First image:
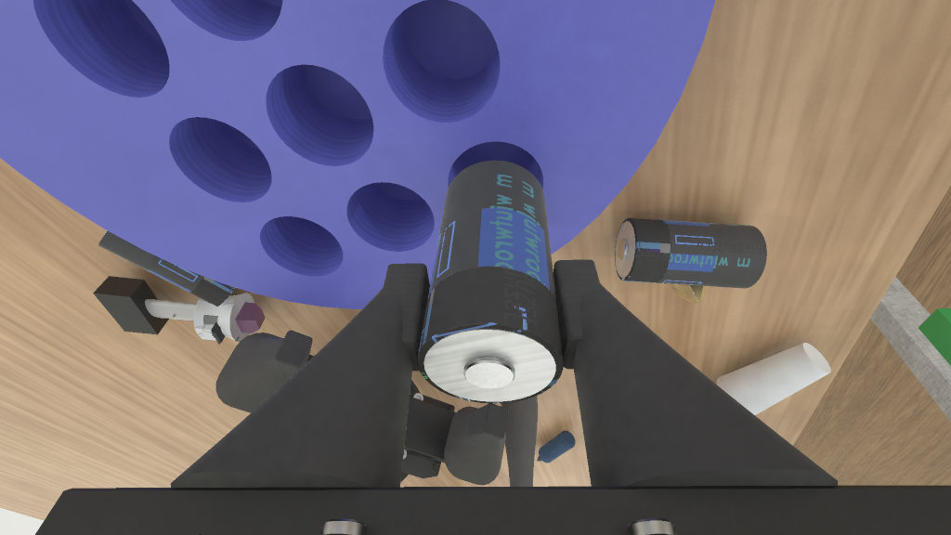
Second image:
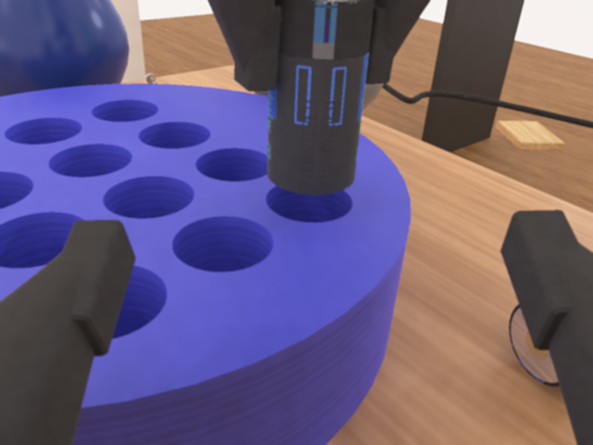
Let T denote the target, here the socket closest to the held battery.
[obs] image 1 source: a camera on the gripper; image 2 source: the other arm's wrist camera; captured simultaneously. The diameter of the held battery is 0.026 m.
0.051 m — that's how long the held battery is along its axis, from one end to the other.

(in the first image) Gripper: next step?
It's lined up and straight, so slide it straight in.
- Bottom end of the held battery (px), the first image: (494, 203)
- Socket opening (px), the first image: (495, 185)
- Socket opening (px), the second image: (309, 199)
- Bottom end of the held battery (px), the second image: (310, 175)
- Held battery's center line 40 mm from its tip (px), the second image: (319, 34)
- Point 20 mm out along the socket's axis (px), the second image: (313, 138)
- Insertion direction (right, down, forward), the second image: [-0.05, 0.85, 0.52]
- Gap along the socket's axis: 8.4 mm
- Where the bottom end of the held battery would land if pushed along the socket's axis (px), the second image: (309, 199)
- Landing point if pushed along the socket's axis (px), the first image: (495, 185)
